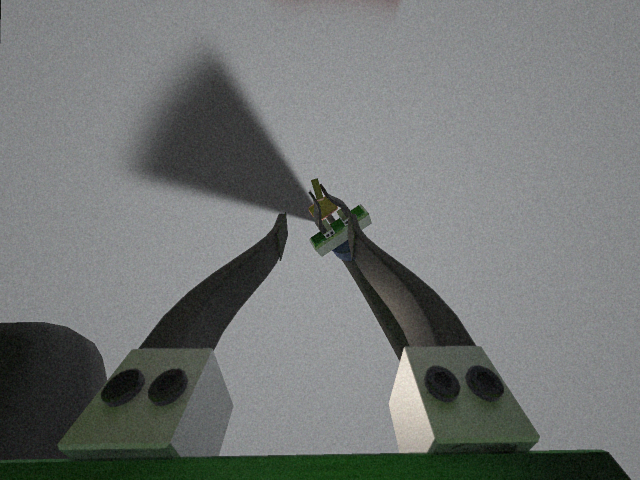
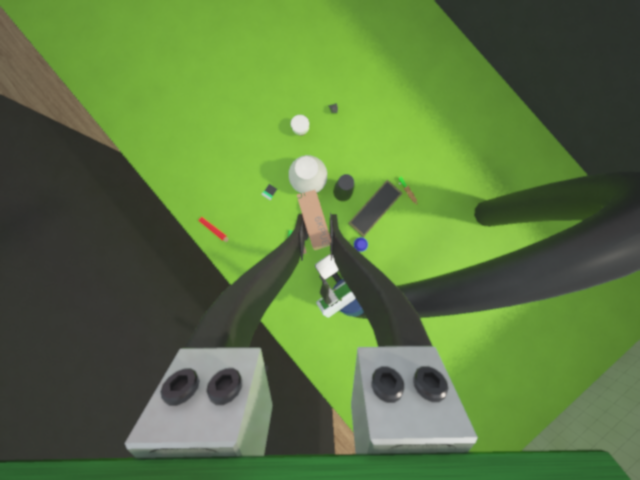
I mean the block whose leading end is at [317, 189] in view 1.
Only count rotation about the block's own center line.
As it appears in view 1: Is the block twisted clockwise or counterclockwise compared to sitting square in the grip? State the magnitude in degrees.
clockwise, 17 deg
